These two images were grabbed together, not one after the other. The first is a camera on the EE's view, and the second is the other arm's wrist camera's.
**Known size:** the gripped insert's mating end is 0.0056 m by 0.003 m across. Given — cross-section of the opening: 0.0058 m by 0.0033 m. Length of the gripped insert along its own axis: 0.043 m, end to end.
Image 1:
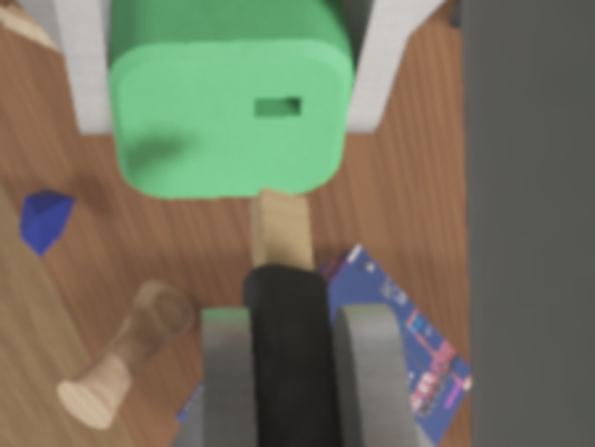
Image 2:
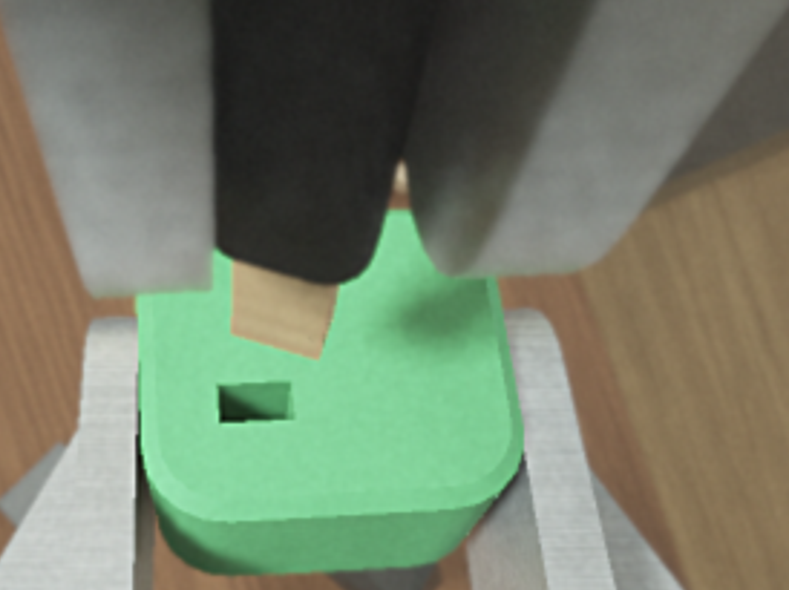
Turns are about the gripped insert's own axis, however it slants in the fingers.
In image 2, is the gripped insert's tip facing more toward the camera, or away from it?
Away
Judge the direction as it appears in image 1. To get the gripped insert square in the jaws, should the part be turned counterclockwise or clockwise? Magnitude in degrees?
22.0 degrees counterclockwise
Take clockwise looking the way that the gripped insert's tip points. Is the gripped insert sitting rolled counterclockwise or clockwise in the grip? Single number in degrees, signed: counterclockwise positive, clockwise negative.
-22.0
